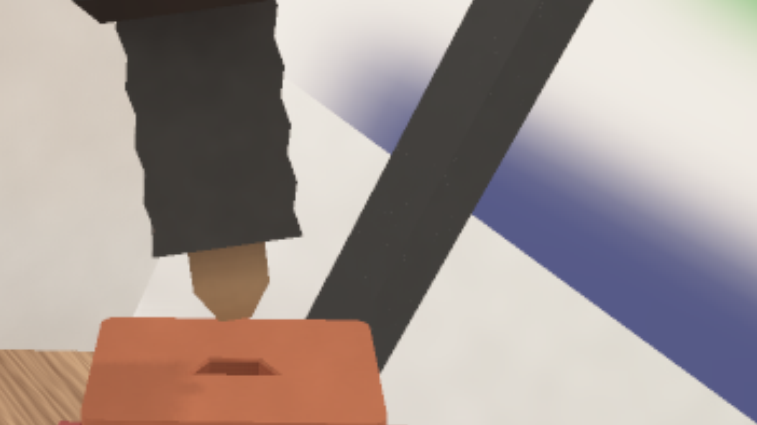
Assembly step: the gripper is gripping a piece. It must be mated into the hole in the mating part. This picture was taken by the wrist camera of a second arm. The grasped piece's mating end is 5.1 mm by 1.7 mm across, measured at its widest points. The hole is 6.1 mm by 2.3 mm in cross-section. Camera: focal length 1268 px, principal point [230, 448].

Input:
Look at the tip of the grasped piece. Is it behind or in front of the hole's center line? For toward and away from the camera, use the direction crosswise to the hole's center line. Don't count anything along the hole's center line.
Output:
In front
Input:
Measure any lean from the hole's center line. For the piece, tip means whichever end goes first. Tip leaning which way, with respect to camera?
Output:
Toward the camera.
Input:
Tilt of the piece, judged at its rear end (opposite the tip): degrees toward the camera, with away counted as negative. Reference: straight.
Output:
-7°
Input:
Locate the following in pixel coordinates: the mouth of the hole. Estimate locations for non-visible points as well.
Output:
[234, 366]
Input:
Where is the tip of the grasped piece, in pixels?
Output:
[235, 318]
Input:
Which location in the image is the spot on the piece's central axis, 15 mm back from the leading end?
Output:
[204, 91]
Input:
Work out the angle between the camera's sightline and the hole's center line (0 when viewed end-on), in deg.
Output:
63 deg
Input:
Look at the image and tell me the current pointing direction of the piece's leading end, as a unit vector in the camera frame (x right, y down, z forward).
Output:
[0.13, 0.91, 0.39]
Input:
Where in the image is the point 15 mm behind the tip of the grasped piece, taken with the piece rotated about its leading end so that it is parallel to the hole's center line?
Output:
[238, 95]
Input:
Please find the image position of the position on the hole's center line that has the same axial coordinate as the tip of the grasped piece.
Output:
[235, 307]
